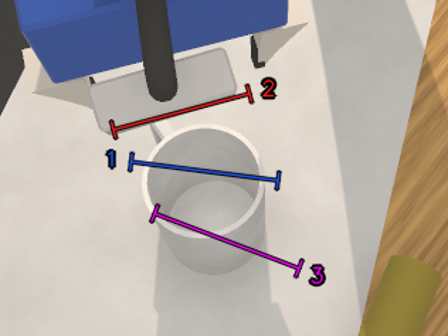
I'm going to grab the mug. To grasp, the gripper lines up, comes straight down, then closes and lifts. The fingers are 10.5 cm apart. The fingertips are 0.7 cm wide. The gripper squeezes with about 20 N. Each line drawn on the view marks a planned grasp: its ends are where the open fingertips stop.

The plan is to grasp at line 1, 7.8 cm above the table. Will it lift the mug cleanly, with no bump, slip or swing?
Yes
